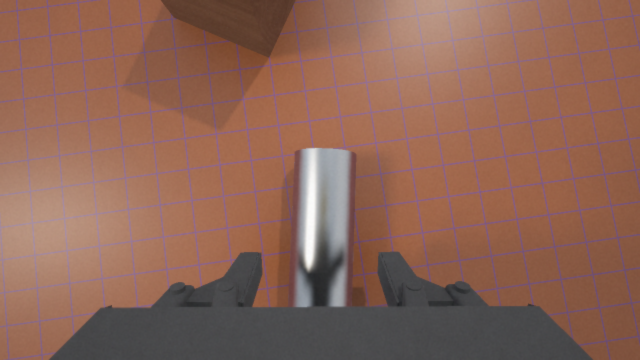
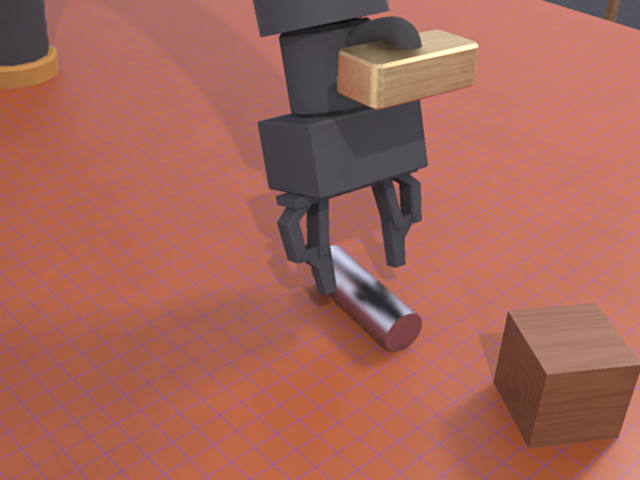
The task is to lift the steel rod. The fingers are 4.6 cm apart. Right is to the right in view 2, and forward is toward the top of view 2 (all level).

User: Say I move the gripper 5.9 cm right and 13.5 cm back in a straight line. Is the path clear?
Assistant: No
